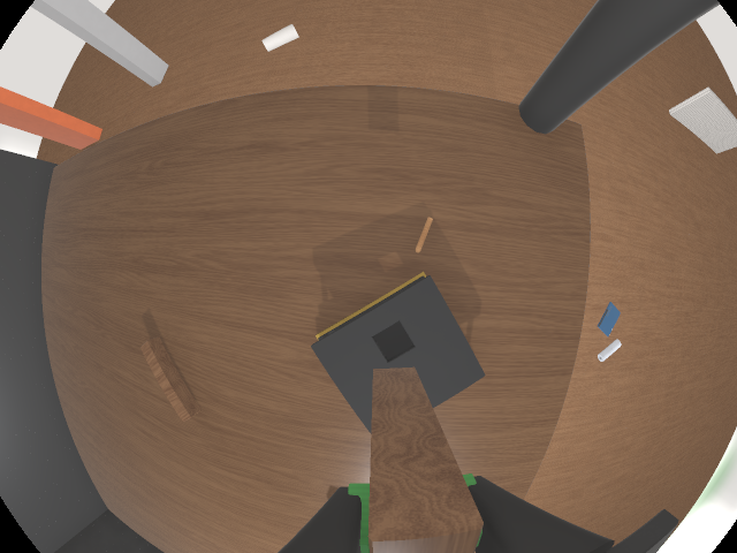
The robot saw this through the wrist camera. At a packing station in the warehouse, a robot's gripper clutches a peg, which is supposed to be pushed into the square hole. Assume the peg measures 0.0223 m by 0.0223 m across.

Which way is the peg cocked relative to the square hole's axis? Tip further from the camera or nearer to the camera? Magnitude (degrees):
0°

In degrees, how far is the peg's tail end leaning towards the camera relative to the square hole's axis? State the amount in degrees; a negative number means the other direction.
0

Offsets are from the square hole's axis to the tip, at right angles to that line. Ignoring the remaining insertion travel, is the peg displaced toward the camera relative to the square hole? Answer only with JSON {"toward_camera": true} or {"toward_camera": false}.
{"toward_camera": false}

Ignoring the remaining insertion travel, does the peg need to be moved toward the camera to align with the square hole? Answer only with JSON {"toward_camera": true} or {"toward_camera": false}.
{"toward_camera": true}

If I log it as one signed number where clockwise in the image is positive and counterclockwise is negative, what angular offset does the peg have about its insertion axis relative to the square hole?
29°

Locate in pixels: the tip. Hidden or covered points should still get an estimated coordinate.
[394, 386]

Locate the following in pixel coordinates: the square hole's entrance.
[393, 341]

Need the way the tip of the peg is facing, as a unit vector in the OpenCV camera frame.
[0.00, 0.02, 1.00]

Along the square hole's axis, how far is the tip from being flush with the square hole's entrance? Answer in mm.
Unclear from nearly end-on: roughly 48 to 69 mm. A look from the side would settle it.

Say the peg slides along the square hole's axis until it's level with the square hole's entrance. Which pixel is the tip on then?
[389, 356]

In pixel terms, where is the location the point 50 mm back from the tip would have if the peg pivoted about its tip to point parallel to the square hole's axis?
[402, 435]
